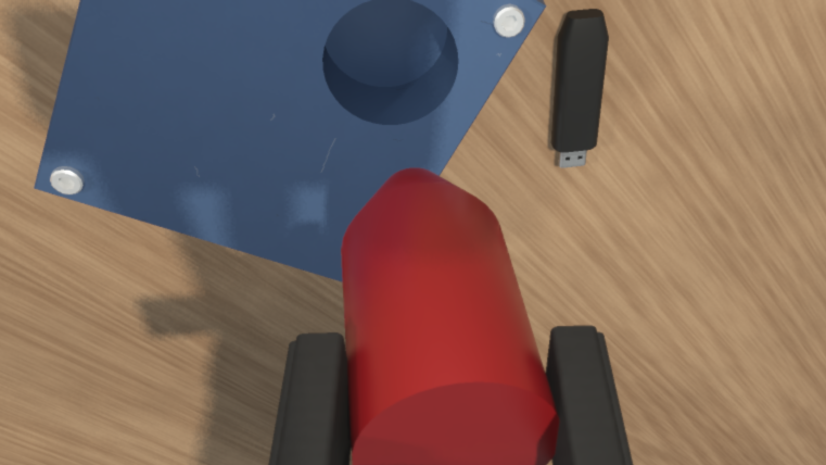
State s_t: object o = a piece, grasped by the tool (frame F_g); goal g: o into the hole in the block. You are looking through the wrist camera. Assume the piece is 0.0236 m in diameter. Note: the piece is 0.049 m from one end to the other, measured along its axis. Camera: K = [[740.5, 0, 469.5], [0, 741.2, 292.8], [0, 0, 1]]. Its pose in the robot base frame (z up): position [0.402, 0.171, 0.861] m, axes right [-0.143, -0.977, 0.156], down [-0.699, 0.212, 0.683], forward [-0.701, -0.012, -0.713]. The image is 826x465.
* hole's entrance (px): (391, 65)
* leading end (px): (413, 194)
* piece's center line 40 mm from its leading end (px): (447, 390)
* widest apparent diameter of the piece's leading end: 64 px
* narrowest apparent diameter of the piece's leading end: 52 px
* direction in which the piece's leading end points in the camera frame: [-0.16, -0.68, 0.71]
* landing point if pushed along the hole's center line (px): (392, 72)
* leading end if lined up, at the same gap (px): (412, 186)
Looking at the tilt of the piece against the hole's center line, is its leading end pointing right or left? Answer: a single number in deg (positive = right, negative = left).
0
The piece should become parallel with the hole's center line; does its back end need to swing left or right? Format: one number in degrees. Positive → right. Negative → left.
0
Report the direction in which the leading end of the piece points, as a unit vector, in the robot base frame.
[0.00, 0.00, -1.00]
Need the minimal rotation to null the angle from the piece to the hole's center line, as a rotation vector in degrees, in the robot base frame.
[0, 0, 0]
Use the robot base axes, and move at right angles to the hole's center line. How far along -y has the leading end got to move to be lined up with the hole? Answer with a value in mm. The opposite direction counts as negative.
0.2
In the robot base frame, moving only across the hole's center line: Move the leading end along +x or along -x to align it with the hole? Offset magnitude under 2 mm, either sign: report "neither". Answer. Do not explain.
neither
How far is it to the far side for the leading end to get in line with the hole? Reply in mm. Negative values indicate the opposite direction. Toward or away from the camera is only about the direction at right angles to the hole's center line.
-1.5
